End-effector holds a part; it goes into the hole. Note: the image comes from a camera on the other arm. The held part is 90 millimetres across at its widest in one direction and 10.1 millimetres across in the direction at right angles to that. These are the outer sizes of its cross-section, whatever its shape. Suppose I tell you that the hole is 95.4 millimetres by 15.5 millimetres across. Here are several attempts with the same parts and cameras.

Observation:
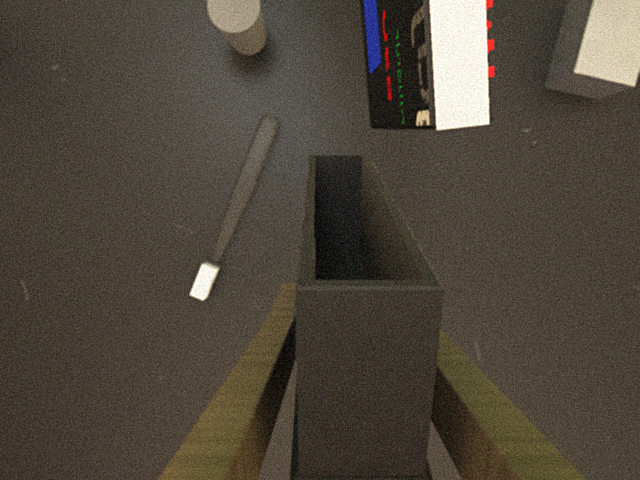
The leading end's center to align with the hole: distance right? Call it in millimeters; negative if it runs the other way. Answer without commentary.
-14
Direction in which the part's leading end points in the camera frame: [0.11, 0.97, 0.23]

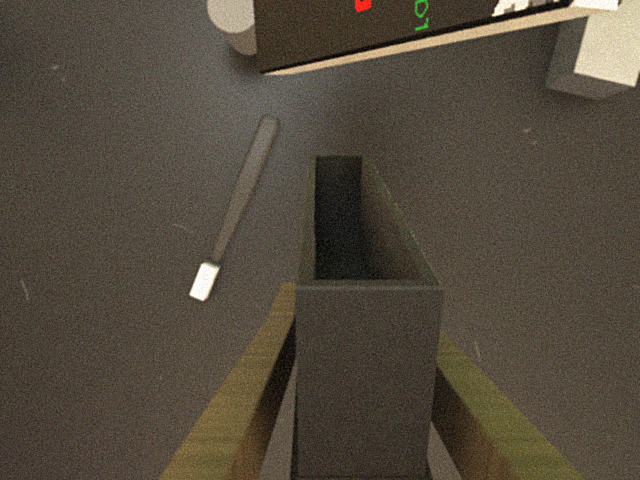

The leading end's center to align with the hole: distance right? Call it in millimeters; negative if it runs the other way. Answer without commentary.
-4
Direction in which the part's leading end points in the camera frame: [0.05, 0.96, 0.27]

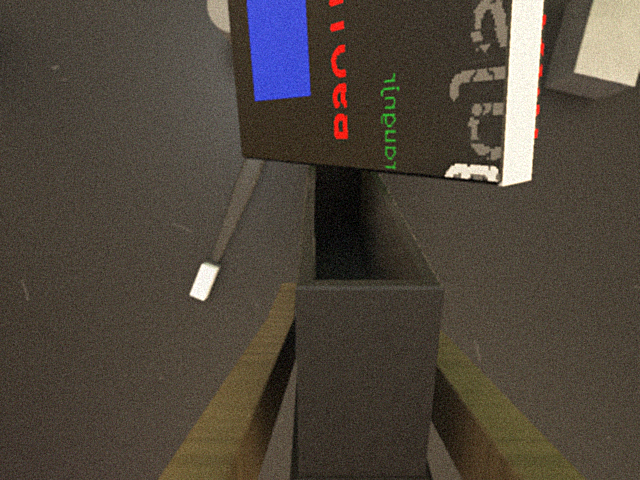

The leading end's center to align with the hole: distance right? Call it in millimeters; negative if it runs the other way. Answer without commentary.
1
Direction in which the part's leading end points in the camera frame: [0.05, 0.96, 0.27]

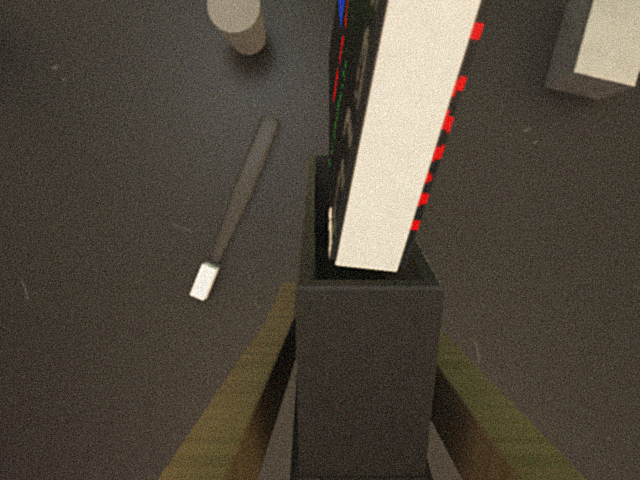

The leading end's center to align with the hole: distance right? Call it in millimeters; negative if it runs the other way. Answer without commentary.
-1
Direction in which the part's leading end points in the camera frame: [-0.13, 0.78, 0.61]

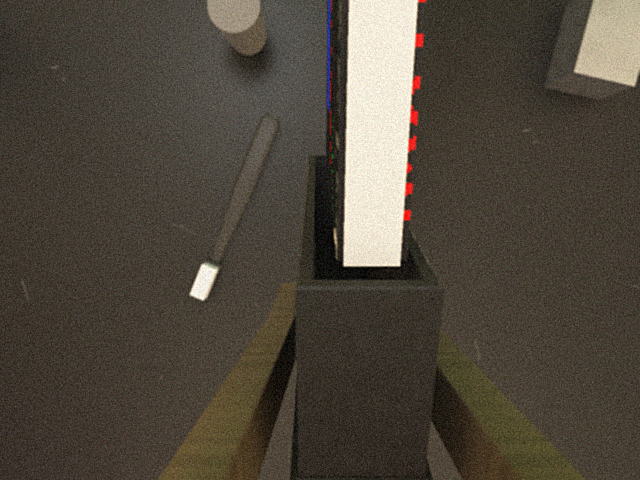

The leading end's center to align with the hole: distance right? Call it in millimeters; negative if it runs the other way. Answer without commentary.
-1
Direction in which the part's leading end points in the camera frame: [0.00, 0.94, 0.35]

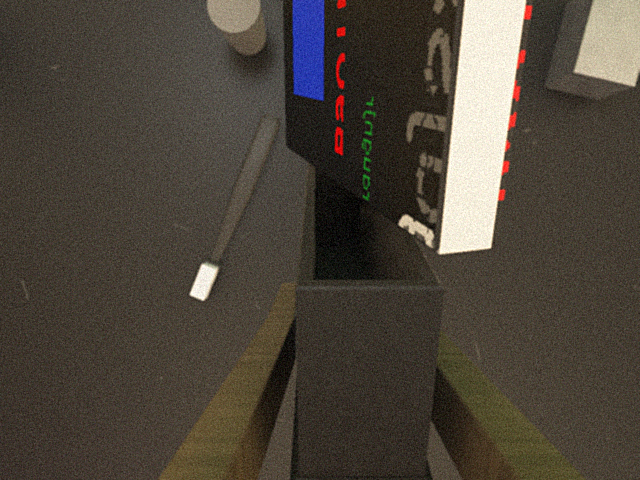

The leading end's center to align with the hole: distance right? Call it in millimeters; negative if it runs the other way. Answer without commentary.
-1
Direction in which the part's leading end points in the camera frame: [0.00, 0.94, 0.35]

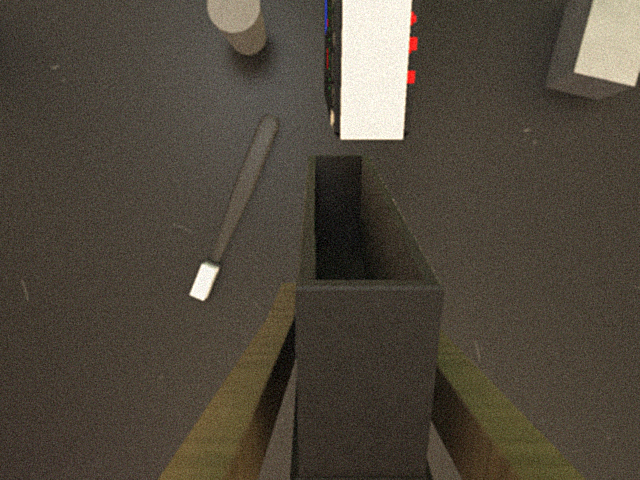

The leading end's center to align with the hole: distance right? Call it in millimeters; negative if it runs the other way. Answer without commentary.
0
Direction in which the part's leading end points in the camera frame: [0.00, 0.94, 0.35]

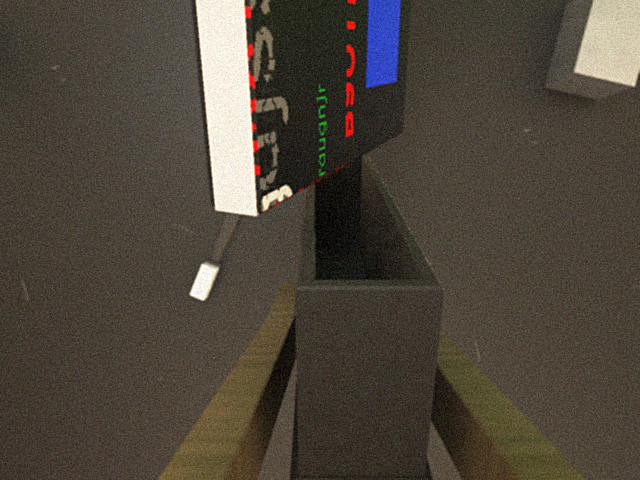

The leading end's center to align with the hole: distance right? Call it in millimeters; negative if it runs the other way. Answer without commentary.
3
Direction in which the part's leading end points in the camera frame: [0.01, 0.93, 0.37]
